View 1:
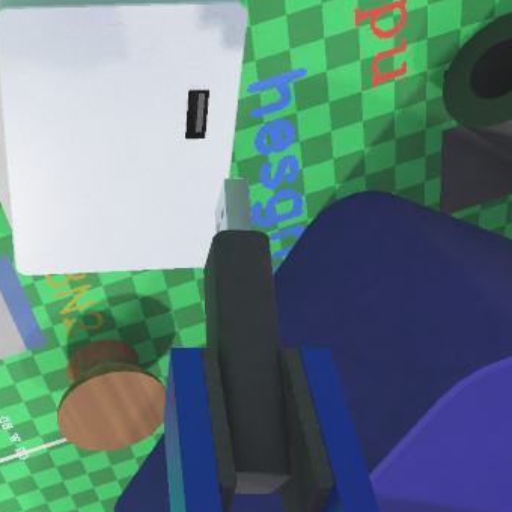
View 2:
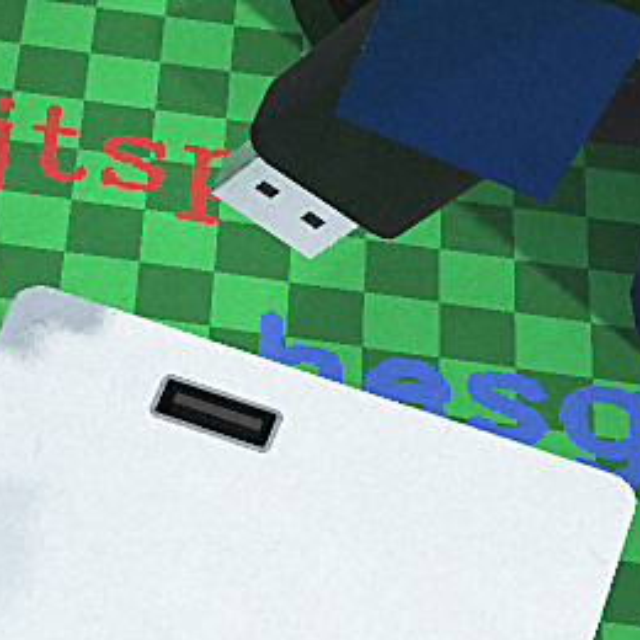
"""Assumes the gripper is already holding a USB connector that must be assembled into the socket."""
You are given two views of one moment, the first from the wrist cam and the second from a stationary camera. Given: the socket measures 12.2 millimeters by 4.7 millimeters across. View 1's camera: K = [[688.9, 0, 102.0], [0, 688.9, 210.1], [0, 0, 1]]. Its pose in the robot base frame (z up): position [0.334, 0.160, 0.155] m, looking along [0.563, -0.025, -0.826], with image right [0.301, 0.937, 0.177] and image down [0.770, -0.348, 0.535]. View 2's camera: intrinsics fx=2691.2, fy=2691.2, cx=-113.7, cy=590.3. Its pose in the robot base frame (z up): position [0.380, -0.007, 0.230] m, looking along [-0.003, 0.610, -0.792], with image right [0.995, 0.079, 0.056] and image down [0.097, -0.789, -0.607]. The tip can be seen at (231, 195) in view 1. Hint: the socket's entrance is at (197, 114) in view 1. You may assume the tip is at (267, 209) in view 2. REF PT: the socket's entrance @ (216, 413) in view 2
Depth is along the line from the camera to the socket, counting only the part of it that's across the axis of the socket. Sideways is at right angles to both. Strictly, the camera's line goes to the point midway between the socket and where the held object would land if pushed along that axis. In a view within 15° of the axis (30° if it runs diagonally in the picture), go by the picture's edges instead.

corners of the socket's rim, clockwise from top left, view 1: (188, 89), (209, 89), (205, 138), (185, 139)
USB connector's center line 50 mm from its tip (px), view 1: (249, 478)
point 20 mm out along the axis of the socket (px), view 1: (215, 156)
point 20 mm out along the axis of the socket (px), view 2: (240, 295)
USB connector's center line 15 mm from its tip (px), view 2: (351, 147)
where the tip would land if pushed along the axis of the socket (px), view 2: (224, 415)
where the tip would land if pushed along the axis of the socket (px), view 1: (197, 118)
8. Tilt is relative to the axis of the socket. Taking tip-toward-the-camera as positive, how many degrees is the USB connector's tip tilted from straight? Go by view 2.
-11.3 degrees
